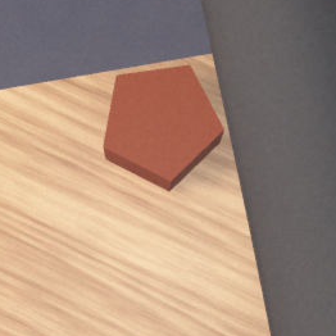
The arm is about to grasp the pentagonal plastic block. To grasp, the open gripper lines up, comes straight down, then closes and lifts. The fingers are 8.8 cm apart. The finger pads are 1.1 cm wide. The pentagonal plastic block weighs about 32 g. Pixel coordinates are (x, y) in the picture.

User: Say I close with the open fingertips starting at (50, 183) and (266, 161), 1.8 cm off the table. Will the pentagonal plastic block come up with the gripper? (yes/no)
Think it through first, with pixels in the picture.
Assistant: Way in: clear.
The fingers overlap it by 0.4 cm from their tips.
They only catch its edge, so the first finger pushes it aside.
Answer: no
